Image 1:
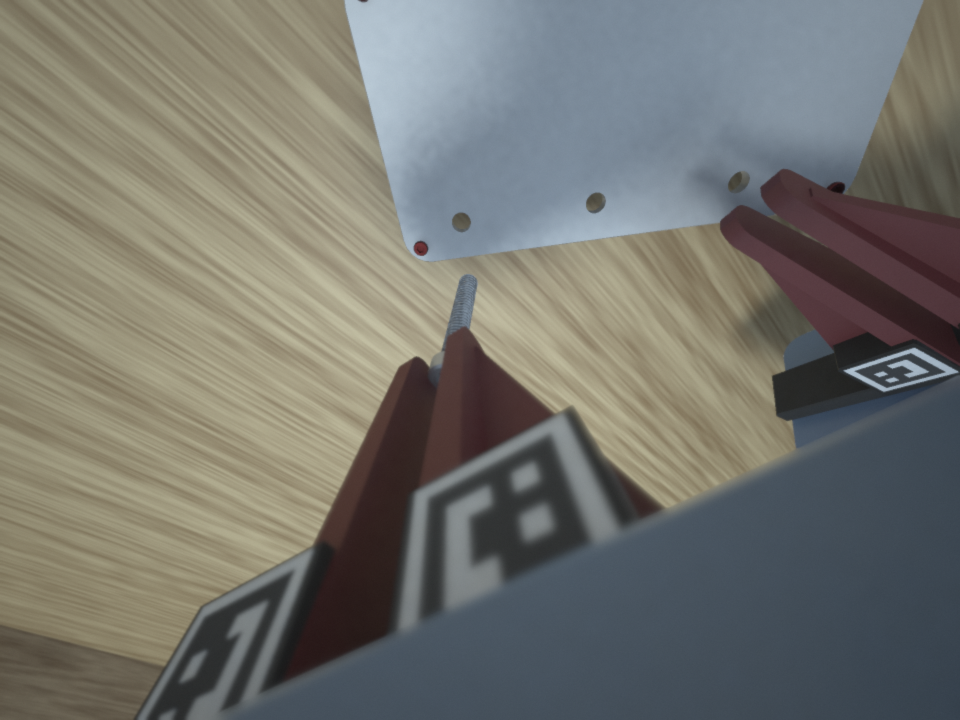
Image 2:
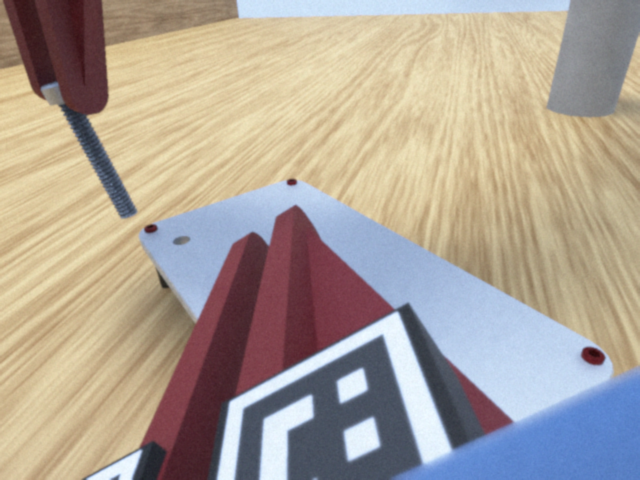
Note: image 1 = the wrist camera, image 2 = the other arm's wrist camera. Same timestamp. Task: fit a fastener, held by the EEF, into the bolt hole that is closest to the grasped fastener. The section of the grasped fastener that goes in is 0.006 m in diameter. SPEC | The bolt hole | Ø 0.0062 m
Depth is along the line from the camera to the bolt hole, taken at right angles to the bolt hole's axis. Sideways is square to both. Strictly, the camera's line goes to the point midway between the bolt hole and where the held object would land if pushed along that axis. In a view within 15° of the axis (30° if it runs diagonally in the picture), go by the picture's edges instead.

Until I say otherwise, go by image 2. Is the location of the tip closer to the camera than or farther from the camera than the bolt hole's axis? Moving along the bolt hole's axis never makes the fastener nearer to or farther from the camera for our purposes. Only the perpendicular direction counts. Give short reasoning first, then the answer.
Image 2: tip at (129, 214), bolt hole at (181, 240)
Image 1: tip at (468, 281), bolt hole at (461, 222)
Let g be the gap along the axis, d the offset away from image 2's camera, and s the offset to the right in image 2
s ≈ -13.9 mm
In image 2 it looks 11.9 mm out along the axis: 0.87 g + 0.49 d + 0.02 s = 11.9
In image 1 it looks 5.8 mm across the axis (right is positive): -0.98 d - 0.18 s = 5.8
Solving: g = 15.9 mm, d = -3.4 mm
So: Closer

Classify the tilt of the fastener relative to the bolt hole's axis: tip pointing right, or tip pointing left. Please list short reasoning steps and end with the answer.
Tip at (129, 214)
30 mm back along its center line: (80, 125)
If it were straight, that would be at (99, 122)
The difference has a component of 19.7 px left
At about 3.85 px/mm, that's 19.7 / 3.85 = 5.1 mm
Its rear end leans asin(5.1 / 30) = 10° that way, so its tip points right
So: Right
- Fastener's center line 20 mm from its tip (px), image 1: (460, 320)
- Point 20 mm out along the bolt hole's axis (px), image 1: (457, 239)
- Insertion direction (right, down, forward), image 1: [0.01, -0.56, 0.83]
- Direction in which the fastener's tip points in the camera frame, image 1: [0.09, -0.68, 0.72]
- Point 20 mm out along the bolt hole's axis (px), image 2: (168, 190)
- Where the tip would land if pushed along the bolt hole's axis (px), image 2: (142, 255)
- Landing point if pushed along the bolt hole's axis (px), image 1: (470, 264)
